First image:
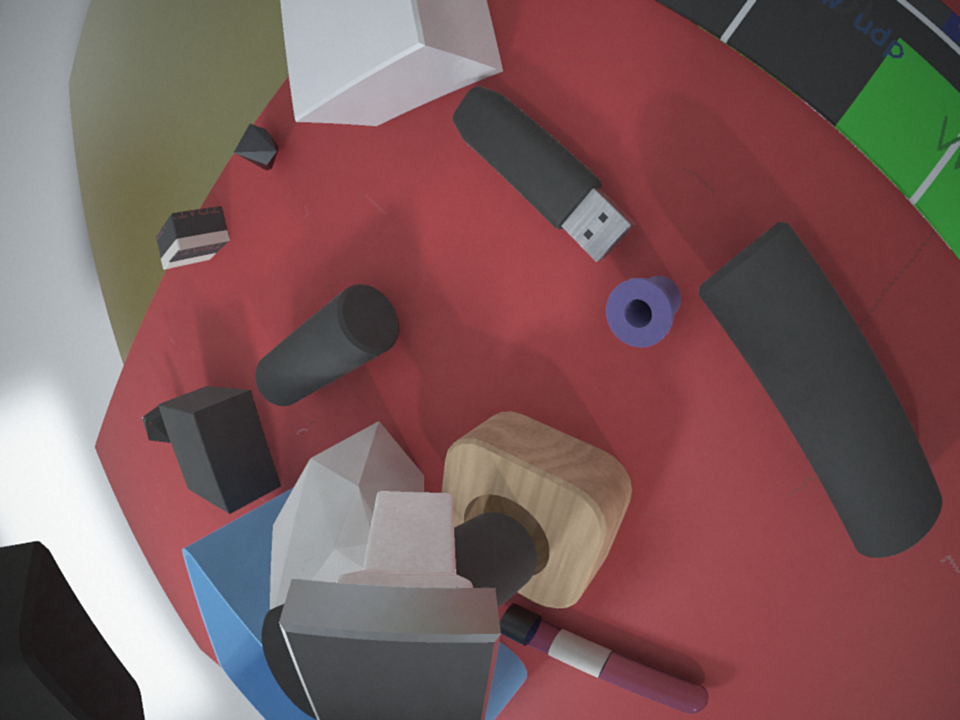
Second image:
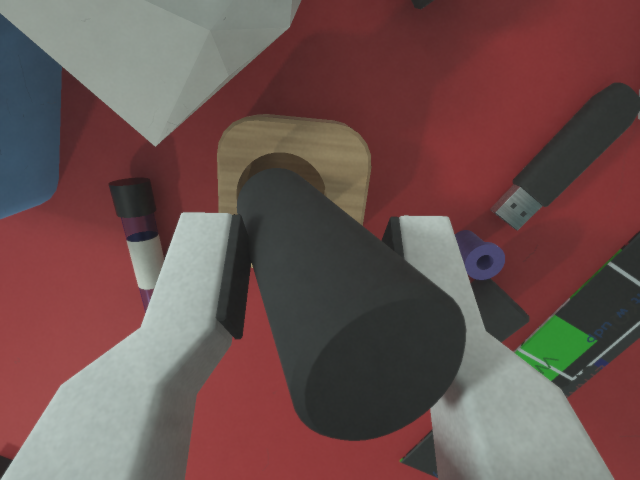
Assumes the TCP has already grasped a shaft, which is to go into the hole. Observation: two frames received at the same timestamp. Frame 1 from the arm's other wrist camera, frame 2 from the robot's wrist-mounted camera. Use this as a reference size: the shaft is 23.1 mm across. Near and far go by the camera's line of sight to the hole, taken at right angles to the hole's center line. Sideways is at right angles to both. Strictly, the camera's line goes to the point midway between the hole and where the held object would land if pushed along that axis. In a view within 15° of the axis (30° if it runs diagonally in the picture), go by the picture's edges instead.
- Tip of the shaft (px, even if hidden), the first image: (500, 551)
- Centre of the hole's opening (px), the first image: (504, 537)
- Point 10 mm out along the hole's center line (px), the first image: (484, 558)
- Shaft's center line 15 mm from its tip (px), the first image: (470, 570)
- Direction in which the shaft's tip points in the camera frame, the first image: [0.51, 0.00, 0.86]
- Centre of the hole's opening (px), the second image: (281, 198)
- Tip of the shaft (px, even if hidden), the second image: (275, 205)
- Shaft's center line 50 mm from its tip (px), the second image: (333, 290)
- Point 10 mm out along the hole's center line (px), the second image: (278, 208)
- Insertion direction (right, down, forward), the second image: [-0.01, -0.39, 0.92]
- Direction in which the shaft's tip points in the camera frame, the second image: [-0.31, -0.37, 0.87]
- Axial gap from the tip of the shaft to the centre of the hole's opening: 4 mm
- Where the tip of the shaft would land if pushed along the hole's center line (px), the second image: (277, 202)
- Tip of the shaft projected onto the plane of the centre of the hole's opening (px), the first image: (508, 542)
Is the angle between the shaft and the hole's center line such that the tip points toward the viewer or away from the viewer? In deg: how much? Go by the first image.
Away, 16°
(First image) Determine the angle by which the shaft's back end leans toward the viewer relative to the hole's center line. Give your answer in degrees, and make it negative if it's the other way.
+16
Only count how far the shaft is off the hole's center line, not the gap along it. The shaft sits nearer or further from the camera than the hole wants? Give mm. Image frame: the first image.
Further, 1 mm.
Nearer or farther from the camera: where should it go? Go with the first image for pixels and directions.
nearer
